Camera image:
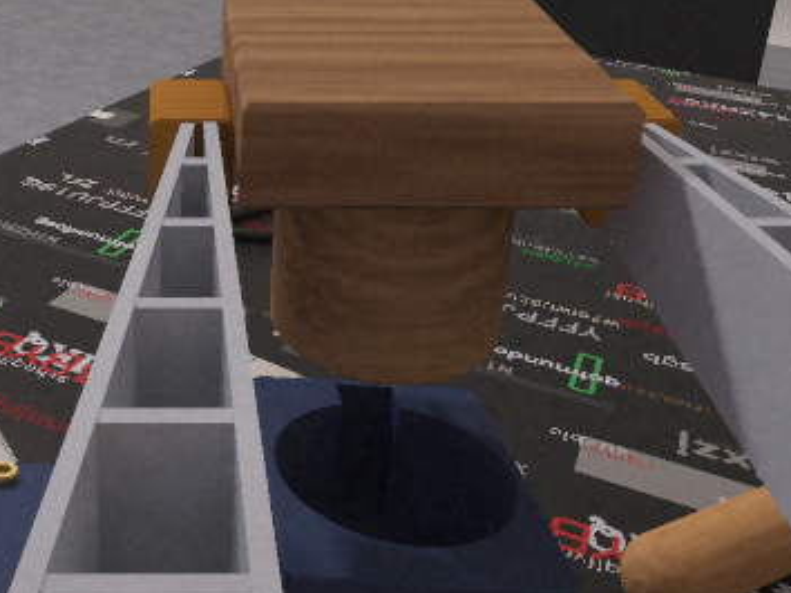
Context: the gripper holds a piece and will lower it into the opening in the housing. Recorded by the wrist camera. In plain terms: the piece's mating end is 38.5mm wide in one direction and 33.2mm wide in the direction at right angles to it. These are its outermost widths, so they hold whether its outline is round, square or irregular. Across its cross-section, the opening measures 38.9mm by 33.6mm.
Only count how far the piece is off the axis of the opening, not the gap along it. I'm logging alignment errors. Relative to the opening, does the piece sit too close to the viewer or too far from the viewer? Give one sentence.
It sits too far from the viewer.

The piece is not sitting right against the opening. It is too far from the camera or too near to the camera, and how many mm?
Too far from the camera, by 14 mm.

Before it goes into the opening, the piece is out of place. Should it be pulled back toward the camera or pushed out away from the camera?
Pulled back

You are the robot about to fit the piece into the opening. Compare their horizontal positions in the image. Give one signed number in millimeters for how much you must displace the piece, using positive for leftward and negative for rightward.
-5 mm

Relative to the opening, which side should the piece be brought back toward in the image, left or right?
Right

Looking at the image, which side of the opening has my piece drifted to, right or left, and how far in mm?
Left, 5 mm

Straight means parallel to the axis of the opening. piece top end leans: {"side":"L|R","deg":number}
{"side":"L","deg":3}

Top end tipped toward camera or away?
toward

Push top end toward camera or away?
away

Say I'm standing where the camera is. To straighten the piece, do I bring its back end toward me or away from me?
Away
